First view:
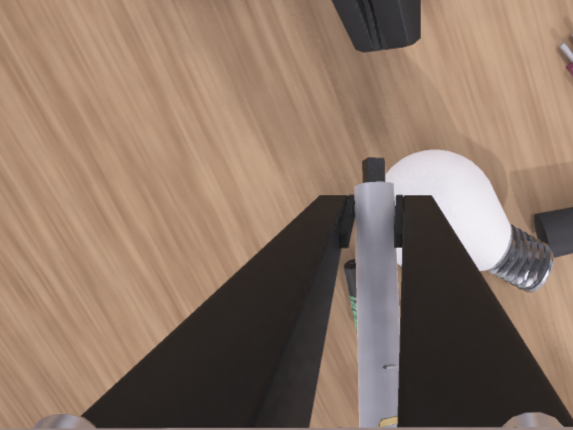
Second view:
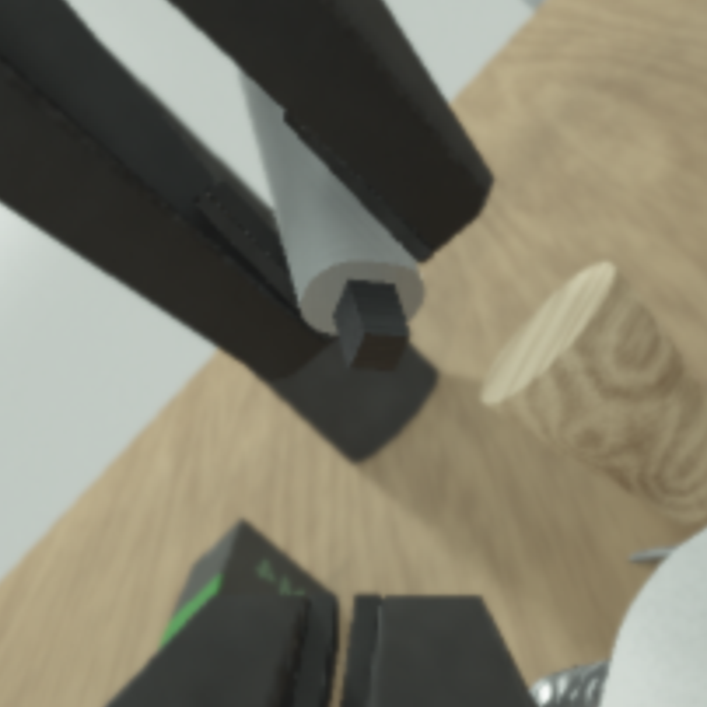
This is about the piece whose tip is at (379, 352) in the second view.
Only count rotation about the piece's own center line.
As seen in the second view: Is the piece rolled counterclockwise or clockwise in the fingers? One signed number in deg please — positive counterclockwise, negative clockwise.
24

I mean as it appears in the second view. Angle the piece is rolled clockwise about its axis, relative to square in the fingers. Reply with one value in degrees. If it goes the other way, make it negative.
-24

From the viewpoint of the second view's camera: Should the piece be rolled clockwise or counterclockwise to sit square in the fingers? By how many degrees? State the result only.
clockwise, 24°

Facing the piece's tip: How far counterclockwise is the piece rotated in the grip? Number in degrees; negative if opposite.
24
